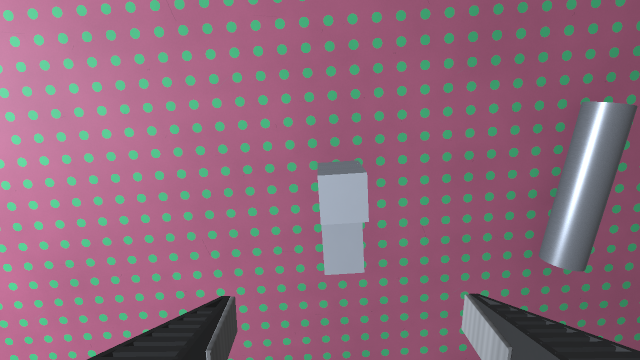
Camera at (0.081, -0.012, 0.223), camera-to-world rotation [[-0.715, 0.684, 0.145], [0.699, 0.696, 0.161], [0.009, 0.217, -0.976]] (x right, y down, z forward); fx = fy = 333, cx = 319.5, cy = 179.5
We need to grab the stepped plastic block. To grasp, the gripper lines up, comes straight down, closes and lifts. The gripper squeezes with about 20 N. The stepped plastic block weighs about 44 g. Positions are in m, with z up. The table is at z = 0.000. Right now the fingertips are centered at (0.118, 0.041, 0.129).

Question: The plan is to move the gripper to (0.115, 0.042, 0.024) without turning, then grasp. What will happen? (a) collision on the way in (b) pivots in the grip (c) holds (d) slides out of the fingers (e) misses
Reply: c

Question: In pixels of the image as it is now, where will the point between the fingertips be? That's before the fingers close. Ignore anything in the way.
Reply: (338, 209)
